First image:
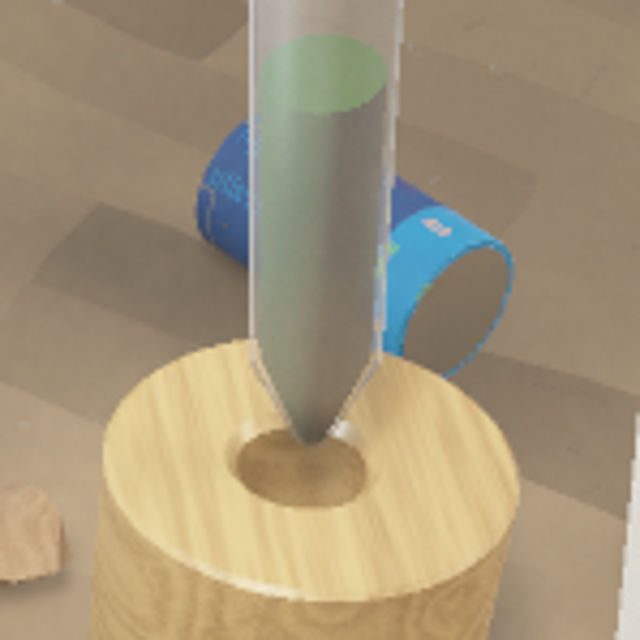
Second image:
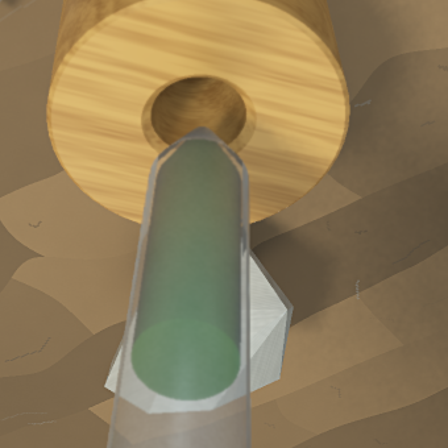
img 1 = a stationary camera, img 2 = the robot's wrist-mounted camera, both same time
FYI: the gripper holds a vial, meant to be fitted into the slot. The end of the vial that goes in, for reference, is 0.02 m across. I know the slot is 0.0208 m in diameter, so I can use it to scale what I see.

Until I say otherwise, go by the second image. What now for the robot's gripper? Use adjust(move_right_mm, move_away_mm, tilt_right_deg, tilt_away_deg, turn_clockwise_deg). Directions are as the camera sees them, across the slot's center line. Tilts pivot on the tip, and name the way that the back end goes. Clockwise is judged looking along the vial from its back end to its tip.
adjust(-0.6, -1.5, 3, 9, 0)
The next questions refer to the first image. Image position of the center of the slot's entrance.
[303, 458]
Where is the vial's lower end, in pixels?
[312, 438]
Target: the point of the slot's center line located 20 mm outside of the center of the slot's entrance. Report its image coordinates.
[319, 354]
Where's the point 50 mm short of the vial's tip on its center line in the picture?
[320, 183]
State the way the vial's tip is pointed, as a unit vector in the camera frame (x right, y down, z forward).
[0.08, 0.59, 0.81]
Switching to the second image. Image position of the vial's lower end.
[202, 136]
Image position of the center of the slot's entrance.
[198, 121]
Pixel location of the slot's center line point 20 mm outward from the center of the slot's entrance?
[201, 183]
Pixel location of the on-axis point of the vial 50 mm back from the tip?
[191, 284]
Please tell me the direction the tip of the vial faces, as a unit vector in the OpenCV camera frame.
[0.08, -0.52, 0.85]
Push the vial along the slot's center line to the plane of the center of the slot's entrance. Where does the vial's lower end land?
[201, 127]
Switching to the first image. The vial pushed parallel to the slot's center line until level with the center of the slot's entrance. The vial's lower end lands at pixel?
[309, 454]
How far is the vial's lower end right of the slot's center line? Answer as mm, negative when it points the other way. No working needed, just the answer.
+0.9
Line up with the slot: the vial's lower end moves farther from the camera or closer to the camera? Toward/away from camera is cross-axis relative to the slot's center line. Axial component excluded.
closer
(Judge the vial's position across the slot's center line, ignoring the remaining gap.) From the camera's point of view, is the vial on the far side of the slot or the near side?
The far side
